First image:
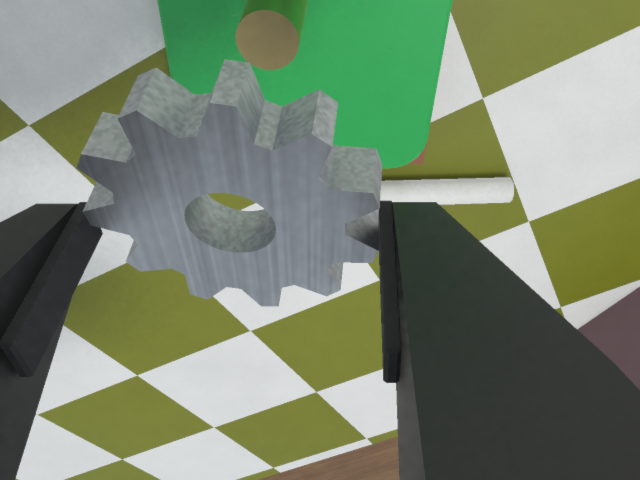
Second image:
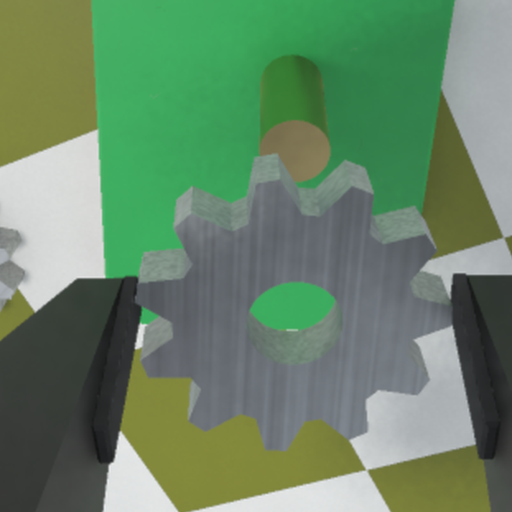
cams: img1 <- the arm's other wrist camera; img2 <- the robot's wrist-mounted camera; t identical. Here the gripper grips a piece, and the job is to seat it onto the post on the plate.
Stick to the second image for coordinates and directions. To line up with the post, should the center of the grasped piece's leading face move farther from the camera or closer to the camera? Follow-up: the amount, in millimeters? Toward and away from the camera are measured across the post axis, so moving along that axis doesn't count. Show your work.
The second image: leading end at (291, 292), post at (294, 151)
The first image: leading end at (241, 182), post at (267, 41)
Let g be the gap along the axis, d the offset away from the second image's camera, and s the offset to the right in the second image
s ≈ -1.3 mm
In the second image it looks 17.2 mm out along the axis: 0.49 g + 0.87 d + 0.01 s = 17.2
In the first image it looks 17.8 mm out along the axis: 0.47 g - 0.82 d + 0.34 s = 17.8
Solving: g = 37.0 mm, d = -1.0 mm
Answer: 1.0 mm farther

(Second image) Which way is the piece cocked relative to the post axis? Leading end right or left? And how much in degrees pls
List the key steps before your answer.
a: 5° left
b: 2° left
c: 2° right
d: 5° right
Leading end at (291, 292)
10 mm back along its center line: (296, 337)
If it were straight, that would be at (292, 345)
The difference has a component of 3.9 px right
At about 8.75 px/mm, that's 3.9 / 8.75 = 0.4 mm
Its back end leans asin(0.4 / 10) = 2° that way, so its leading end points left
Answer: b

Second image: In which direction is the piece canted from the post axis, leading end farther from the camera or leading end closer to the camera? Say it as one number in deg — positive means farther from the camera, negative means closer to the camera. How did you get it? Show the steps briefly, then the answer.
Leading end at (291, 292)
10 mm back along its center line: (296, 337)
If it were straight, that would be at (292, 345)
The difference has a component of 7.5 px closer to the camera
At about 6.75 px/mm, that's 7.5 / 6.75 = 1.1 mm
Its back end leans asin(1.1 / 10) = 6° that way, so its leading end points farther from the camera
Answer: +6
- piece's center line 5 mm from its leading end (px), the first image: (233, 210)
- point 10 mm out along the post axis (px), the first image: (259, 70)
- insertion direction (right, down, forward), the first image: [0.07, -0.71, 0.71]
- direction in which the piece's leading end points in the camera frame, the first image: [0.10, -0.78, 0.62]
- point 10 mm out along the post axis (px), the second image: (296, 185)
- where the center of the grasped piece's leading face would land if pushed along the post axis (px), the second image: (286, 146)
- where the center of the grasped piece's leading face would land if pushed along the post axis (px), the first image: (275, 46)
